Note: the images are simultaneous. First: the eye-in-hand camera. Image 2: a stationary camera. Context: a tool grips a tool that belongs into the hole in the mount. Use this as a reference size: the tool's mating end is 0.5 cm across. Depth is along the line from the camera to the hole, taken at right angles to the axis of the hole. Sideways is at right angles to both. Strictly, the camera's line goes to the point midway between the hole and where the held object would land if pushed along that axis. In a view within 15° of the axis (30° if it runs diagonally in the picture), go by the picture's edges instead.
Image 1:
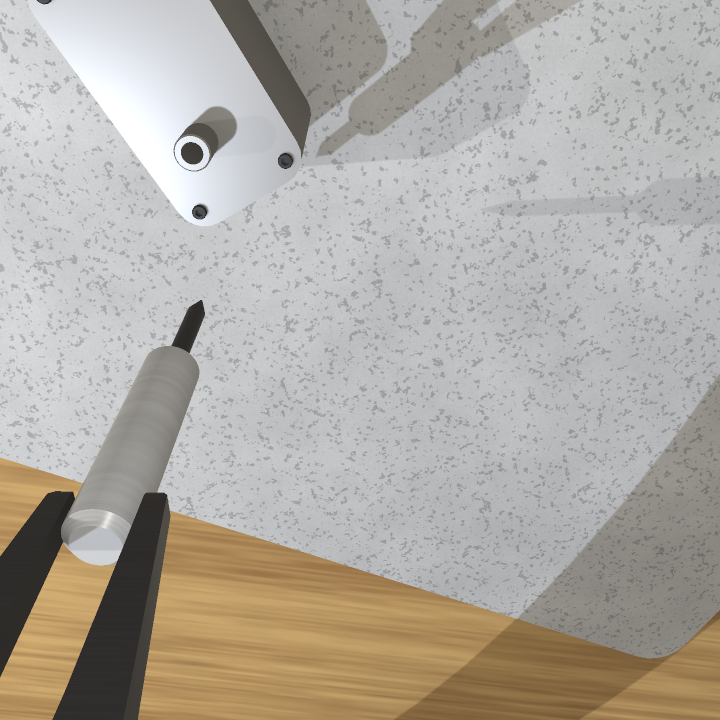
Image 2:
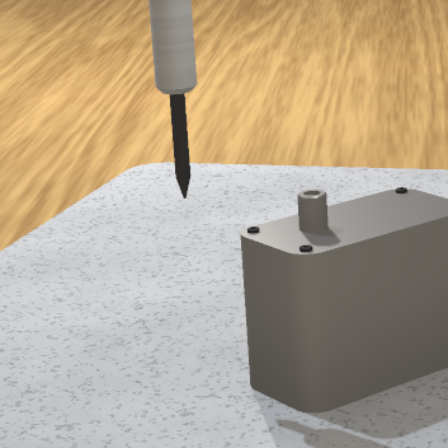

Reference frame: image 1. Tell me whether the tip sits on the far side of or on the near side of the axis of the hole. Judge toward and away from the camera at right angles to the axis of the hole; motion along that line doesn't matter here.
Far side

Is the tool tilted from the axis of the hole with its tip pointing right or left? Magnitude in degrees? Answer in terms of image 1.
1 deg right

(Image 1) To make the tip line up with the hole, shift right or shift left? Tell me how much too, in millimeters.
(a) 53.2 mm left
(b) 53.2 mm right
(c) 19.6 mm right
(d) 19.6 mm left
d

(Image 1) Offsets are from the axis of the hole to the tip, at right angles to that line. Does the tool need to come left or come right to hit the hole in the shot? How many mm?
Left, 19.6 mm
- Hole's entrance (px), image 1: [192, 153]
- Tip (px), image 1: [201, 301]
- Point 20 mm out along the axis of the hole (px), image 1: [176, 176]
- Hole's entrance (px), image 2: [311, 193]
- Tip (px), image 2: [184, 198]
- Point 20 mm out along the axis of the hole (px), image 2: [308, 134]
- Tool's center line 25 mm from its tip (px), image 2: [179, 124]
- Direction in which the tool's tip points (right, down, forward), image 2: [0.04, 0.97, 0.23]
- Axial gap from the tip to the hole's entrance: 1.4 mm
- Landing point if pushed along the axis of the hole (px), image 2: [185, 202]
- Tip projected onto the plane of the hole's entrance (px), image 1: [202, 298]

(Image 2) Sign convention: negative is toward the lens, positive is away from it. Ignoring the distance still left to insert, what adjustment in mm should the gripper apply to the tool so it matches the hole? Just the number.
0.8
